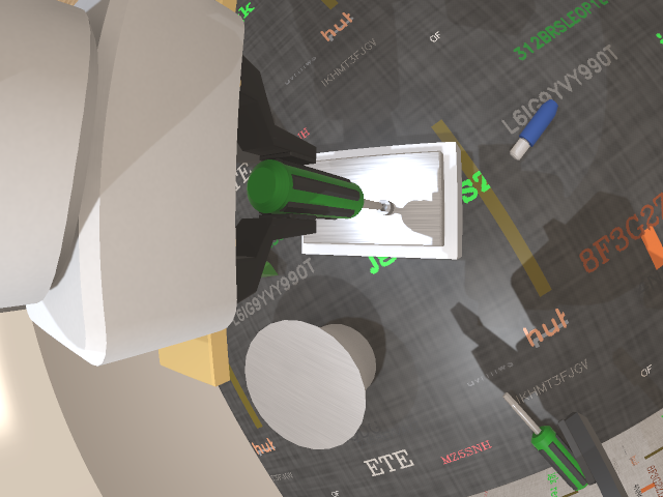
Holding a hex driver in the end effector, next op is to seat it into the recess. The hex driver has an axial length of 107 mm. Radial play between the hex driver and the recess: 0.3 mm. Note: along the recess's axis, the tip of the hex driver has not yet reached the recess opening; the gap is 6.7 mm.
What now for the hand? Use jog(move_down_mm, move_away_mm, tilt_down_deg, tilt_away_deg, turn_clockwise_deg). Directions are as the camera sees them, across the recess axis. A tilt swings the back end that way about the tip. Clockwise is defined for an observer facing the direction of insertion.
jog(0.1, -0.1, 0, 0, 0)
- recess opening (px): (383, 207)
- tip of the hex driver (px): (379, 206)
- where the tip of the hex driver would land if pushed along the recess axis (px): (383, 207)
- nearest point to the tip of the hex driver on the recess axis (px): (379, 206)
